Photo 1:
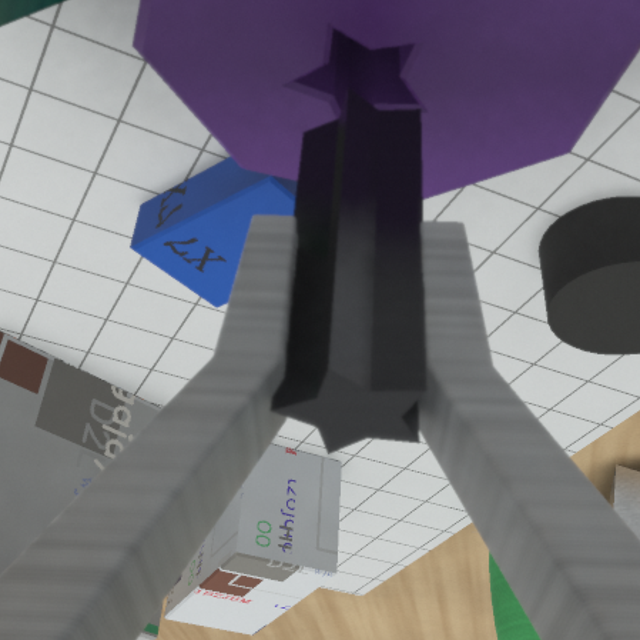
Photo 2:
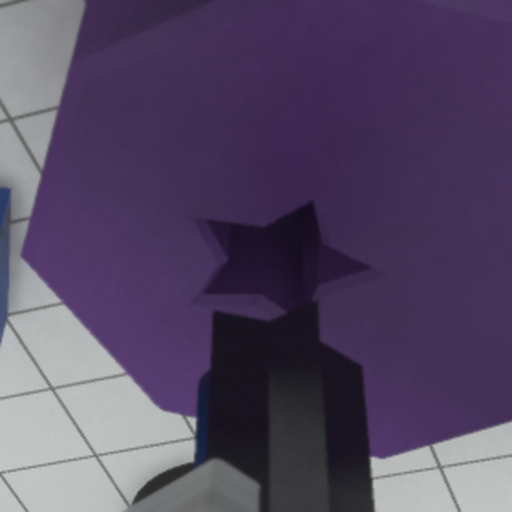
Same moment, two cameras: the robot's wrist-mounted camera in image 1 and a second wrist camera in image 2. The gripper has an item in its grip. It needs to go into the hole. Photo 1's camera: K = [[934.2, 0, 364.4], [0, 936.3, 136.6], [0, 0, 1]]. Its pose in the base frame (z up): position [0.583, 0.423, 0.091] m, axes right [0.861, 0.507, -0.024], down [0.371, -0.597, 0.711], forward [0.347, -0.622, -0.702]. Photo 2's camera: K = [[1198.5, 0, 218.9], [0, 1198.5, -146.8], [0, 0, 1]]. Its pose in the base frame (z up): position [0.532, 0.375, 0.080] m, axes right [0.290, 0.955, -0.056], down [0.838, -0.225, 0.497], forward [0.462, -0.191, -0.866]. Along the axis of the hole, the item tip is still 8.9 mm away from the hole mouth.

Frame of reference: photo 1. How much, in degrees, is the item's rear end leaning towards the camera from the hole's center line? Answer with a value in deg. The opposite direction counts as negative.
3
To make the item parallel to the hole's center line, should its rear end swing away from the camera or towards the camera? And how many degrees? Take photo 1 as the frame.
3° away
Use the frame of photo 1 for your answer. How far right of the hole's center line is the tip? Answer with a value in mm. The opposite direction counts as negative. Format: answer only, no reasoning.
1.0
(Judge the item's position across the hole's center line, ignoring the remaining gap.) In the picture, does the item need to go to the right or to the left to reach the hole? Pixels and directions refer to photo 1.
It needs to go to the left.
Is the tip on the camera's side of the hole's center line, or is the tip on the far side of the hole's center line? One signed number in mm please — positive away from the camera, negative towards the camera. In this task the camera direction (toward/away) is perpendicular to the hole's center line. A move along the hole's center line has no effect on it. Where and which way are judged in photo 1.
1.2
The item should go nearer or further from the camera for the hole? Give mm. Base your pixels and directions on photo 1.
Nearer, 1.2 mm.
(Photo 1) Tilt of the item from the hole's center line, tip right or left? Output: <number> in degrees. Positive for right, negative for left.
1
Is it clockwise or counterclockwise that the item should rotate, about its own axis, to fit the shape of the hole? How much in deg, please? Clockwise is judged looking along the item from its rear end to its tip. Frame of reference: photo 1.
7° counterclockwise
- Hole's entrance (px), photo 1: (361,81)
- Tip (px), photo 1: (366,134)
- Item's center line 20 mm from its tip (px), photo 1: (361,253)
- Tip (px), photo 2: (275,354)
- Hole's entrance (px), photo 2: (278,268)
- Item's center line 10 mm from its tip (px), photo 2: (277,450)
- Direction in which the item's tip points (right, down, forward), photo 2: [0.03, -0.46, 0.89]
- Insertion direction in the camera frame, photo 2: [0.06, -0.50, 0.87]
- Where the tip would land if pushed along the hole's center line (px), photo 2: (277,278)
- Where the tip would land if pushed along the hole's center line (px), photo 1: (368,88)
